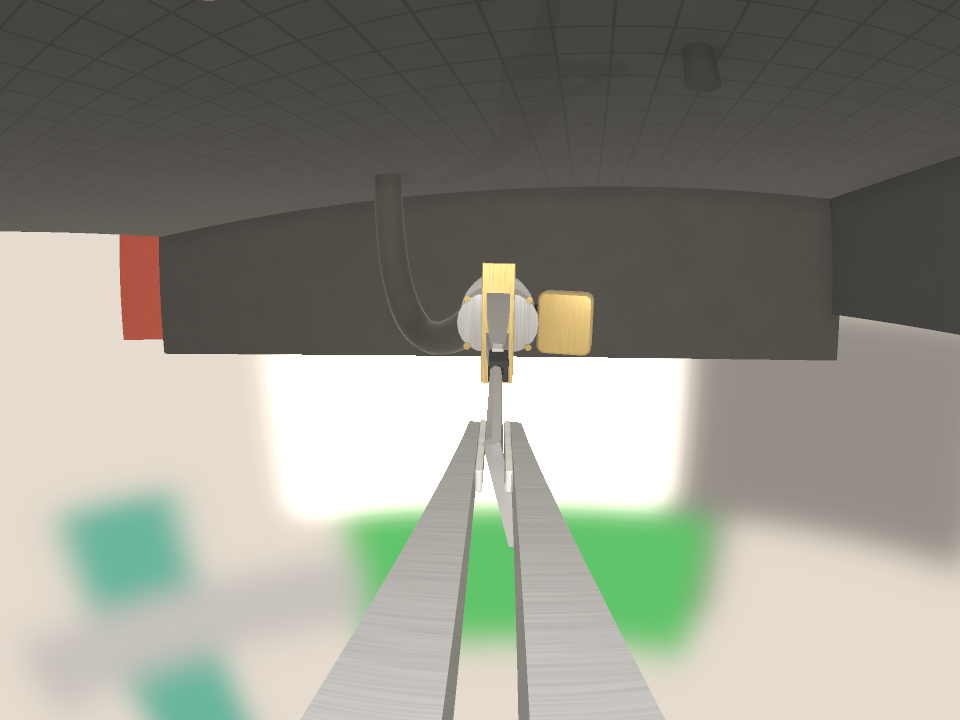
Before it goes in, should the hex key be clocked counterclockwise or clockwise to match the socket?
clockwise

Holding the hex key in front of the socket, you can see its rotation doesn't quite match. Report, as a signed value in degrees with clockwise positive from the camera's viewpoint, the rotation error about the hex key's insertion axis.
-14 degrees

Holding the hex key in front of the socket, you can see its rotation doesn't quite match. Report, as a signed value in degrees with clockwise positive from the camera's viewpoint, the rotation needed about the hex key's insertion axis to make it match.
+14 degrees

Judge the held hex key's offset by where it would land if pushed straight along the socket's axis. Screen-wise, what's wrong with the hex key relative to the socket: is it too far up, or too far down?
It's too far up on the screen.

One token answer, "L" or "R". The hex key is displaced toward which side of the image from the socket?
L

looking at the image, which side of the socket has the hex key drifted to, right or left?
left

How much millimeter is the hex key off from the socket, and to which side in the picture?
1.0 mm to the left
